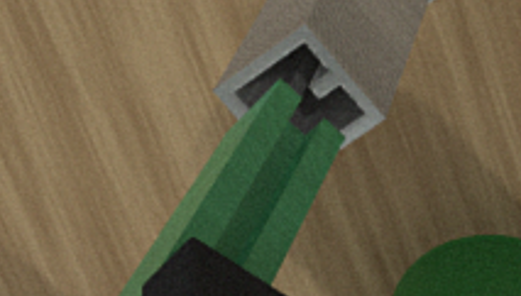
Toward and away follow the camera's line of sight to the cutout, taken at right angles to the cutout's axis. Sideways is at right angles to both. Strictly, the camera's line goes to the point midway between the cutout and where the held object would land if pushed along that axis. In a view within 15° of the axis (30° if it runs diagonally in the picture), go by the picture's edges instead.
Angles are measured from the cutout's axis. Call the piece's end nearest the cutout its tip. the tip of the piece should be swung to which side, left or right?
left
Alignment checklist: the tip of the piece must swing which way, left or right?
left
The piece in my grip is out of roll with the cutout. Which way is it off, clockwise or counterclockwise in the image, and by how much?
Counterclockwise, by 9°.
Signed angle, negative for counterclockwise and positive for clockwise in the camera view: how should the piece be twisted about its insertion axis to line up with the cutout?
9°
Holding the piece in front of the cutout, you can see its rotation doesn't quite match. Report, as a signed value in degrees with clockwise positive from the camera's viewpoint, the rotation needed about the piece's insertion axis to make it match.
+9 degrees
